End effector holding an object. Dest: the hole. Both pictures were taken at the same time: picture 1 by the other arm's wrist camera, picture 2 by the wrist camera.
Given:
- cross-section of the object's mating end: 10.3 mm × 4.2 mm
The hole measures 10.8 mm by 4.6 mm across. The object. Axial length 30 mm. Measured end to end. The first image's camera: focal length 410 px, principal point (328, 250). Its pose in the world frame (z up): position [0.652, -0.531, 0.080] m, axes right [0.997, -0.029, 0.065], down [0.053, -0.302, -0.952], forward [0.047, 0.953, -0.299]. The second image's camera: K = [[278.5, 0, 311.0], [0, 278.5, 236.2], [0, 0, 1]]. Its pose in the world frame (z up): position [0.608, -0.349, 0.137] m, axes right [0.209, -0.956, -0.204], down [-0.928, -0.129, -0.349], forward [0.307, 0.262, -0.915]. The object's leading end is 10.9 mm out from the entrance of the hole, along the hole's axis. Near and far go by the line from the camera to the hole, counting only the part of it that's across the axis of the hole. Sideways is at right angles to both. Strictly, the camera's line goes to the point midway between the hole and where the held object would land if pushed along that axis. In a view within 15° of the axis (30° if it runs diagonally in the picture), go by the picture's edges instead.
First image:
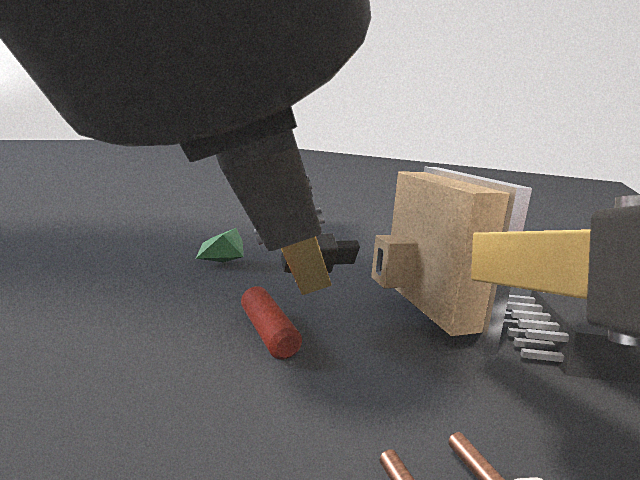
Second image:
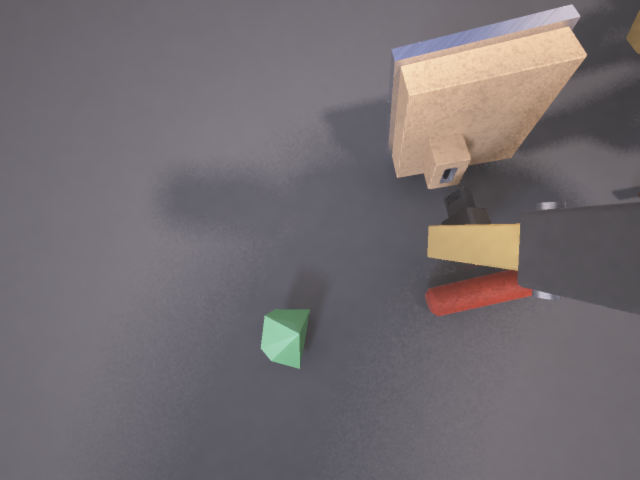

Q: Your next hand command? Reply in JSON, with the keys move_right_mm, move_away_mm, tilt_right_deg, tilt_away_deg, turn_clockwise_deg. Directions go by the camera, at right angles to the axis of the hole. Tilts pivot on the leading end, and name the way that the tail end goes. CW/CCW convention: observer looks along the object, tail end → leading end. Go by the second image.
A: {"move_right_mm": -1.0, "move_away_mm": 4.3, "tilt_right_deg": 1, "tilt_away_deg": 0, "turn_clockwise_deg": -28}
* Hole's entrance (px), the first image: (379, 261)
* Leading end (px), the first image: (355, 252)
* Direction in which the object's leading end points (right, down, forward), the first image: [0.95, -0.04, 0.30]
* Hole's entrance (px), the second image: (448, 175)
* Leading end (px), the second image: (456, 192)
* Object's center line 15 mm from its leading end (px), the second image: (465, 227)
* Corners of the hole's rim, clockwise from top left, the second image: (445, 169), (457, 167), (450, 181), (439, 183)
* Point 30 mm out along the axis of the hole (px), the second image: (468, 240)
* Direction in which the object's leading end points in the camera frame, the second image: [-0.06, -0.93, 0.36]
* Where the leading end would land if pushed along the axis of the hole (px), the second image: (449, 170)
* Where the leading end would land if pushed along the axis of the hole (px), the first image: (380, 251)
